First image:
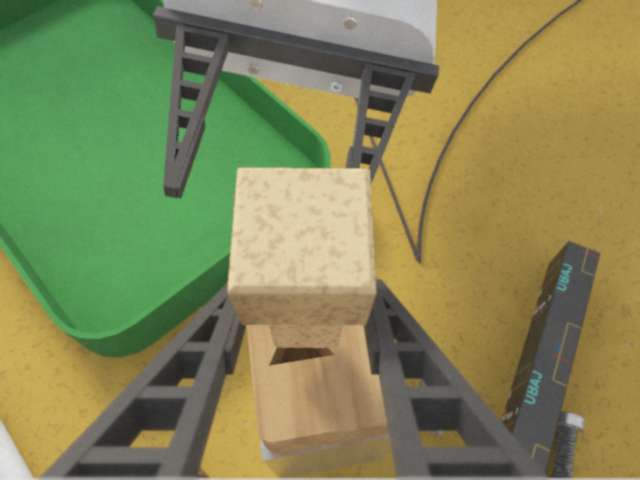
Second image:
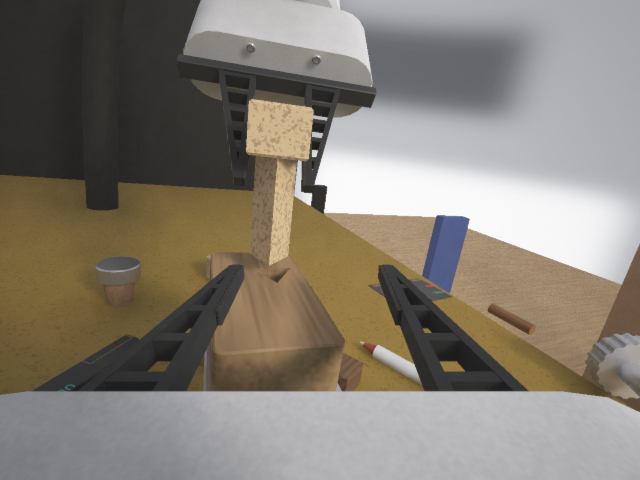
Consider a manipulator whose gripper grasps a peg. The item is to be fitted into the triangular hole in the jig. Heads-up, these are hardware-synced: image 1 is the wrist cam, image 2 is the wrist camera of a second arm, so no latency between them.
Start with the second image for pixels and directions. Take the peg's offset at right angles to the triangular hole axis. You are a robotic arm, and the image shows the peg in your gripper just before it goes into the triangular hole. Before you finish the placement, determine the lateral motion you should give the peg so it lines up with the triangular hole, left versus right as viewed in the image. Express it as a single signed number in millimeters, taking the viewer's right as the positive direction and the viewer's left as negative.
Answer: +2 mm
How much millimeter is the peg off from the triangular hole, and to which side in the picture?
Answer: 2 mm to the left
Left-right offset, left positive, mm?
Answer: 2 mm
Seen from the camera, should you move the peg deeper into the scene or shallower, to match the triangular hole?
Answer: Deeper
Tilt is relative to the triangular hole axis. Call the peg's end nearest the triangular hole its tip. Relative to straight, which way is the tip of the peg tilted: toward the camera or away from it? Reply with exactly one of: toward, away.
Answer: toward
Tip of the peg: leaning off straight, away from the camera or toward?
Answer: Toward
